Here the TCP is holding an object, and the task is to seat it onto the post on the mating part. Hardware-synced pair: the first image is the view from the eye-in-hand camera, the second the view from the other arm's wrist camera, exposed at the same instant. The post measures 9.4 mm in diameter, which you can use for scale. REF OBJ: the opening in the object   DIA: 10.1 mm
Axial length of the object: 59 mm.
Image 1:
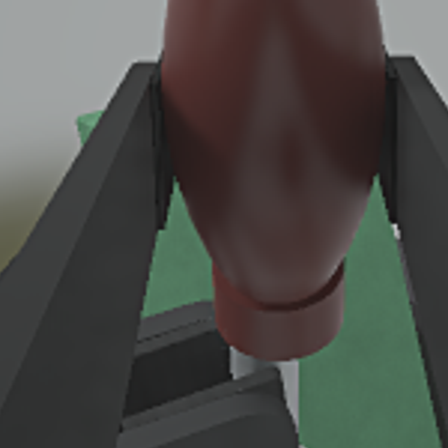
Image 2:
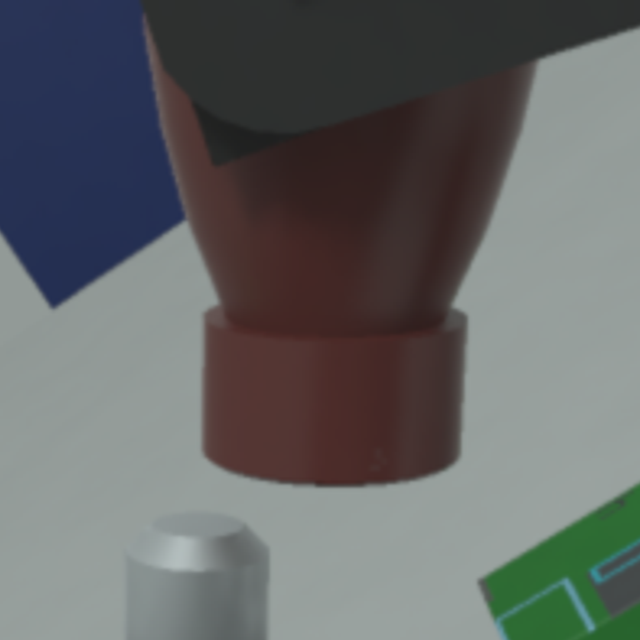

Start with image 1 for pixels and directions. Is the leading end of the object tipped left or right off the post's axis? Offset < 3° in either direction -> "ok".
ok

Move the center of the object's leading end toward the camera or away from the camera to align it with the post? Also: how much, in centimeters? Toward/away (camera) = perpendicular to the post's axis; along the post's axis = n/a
away, 0.81 cm
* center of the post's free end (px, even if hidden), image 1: x=262, y=293
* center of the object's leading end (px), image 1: x=279, y=313
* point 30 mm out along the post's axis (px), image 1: x=255, y=117
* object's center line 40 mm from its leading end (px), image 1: x=273, y=54
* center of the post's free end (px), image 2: x=197, y=524
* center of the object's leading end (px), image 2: x=330, y=454
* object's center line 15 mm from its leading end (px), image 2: x=338, y=213
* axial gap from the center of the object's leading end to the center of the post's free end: 0.47 cm
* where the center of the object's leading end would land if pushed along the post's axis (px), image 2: x=327, y=526
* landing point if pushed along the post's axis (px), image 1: x=280, y=338
